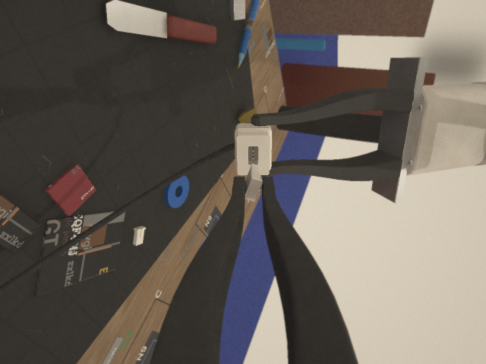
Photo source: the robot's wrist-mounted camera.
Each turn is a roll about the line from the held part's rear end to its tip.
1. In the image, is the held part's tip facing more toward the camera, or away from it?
Away
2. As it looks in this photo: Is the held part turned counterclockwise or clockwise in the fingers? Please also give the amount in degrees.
20° clockwise
